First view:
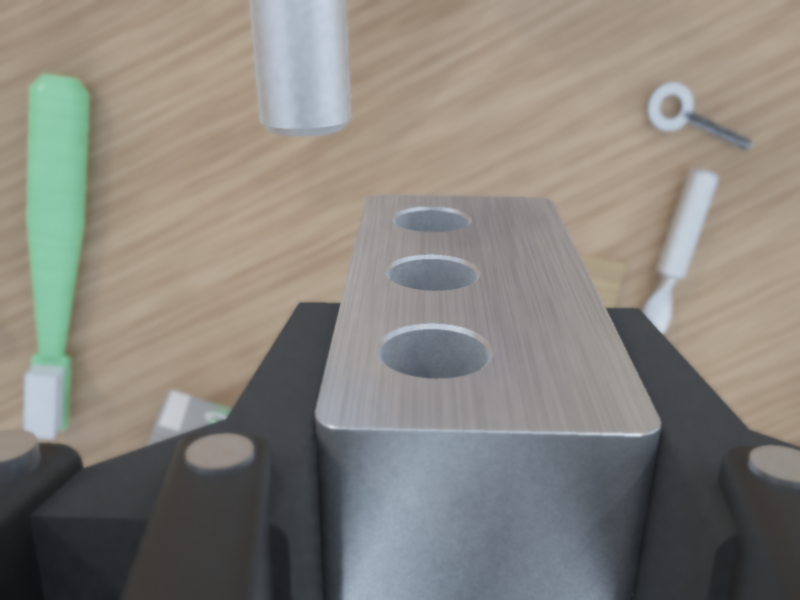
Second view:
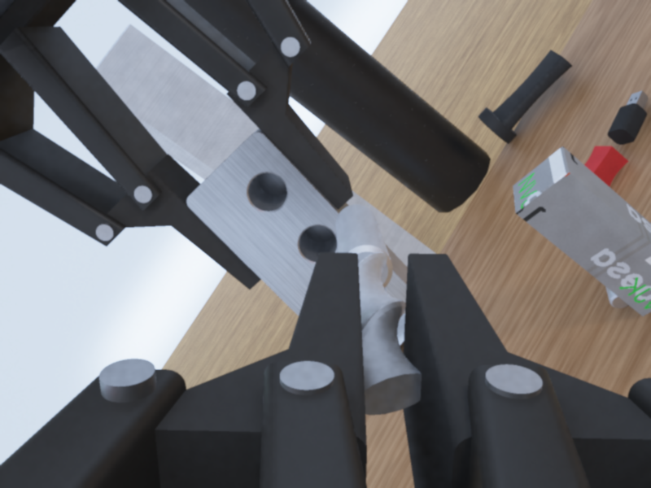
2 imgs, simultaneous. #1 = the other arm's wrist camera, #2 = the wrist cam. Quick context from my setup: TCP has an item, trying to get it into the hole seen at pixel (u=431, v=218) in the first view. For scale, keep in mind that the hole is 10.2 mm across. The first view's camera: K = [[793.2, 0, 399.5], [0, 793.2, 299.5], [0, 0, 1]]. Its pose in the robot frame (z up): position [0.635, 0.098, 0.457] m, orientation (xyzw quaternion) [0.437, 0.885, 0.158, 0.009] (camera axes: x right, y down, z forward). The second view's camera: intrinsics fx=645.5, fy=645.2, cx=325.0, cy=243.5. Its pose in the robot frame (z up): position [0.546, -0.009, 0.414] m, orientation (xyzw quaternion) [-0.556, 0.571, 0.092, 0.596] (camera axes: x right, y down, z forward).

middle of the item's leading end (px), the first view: [306, 128]
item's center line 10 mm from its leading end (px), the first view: [300, 30]
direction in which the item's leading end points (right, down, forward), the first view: [0.02, 0.92, 0.39]
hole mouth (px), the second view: [366, 294]
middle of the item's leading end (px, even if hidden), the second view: [356, 223]
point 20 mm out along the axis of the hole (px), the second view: [369, 323]
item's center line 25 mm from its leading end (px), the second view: [362, 253]
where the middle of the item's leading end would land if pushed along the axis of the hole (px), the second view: [355, 208]
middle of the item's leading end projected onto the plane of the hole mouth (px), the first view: [312, 271]
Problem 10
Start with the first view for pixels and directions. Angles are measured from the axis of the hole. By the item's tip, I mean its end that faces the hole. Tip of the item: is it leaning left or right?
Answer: Right.
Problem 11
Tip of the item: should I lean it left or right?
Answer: Left.
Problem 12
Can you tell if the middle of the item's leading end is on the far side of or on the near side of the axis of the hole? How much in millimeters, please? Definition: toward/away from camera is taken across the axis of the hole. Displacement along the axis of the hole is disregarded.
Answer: 19.0 mm to the near side
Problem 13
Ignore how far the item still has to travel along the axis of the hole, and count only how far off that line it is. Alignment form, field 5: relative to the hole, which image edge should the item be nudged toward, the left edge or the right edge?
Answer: Right edge
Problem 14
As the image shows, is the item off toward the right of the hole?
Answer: No
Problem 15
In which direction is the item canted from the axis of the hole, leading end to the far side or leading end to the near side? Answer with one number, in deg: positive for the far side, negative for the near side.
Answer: -1
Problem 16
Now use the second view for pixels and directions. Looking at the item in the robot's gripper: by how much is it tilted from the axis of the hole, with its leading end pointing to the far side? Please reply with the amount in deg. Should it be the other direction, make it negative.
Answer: 0
